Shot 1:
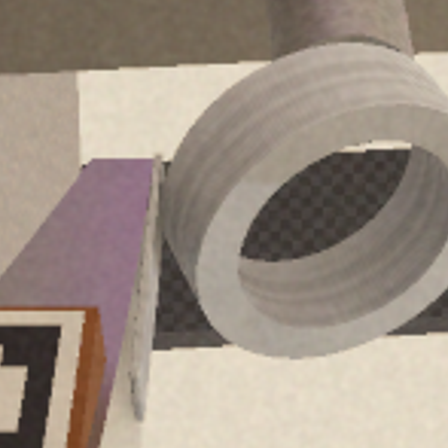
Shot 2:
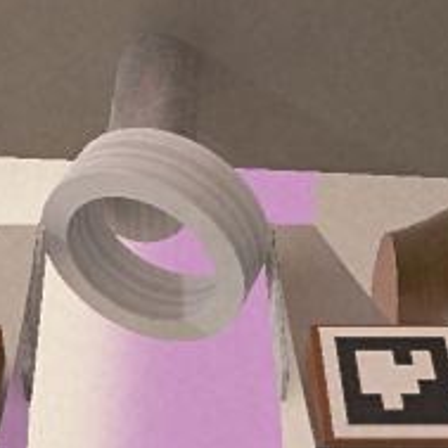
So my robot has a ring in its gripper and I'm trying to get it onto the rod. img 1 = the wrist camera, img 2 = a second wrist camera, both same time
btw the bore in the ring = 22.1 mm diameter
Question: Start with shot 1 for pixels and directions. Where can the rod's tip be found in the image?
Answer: [346, 92]
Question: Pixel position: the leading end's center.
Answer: [307, 173]
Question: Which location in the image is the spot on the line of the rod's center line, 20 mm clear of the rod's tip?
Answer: [365, 236]
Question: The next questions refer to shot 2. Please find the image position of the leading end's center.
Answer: [169, 215]
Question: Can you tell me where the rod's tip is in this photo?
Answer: [142, 207]
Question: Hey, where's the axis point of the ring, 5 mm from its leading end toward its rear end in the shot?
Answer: [154, 238]
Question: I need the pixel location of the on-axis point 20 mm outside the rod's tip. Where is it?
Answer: [130, 305]
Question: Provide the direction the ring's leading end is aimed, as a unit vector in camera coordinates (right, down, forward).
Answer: [0.40, -0.66, 0.64]
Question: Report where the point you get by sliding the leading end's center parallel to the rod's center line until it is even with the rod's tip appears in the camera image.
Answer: [172, 185]
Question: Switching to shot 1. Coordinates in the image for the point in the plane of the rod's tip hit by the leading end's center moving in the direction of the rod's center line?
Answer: [303, 129]
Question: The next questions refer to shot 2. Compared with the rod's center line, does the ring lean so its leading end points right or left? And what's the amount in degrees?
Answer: 18.9° right
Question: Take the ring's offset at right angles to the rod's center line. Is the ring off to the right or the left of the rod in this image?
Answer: The right
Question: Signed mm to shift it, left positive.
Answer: 4 mm
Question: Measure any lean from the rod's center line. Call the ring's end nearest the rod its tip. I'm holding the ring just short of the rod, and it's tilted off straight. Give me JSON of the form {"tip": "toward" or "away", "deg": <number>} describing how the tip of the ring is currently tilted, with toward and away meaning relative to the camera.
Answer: {"tip": "toward", "deg": 2.8}
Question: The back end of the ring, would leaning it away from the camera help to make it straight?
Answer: No
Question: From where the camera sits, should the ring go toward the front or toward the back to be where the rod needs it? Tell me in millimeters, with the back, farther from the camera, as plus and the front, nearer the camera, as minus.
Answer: +5 mm
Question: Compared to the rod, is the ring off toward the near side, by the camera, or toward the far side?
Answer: Toward the near side, 5 mm.
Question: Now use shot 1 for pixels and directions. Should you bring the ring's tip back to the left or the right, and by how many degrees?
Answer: The right, 19.1°
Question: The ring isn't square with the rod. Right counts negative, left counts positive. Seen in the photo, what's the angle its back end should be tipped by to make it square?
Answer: 19.1°
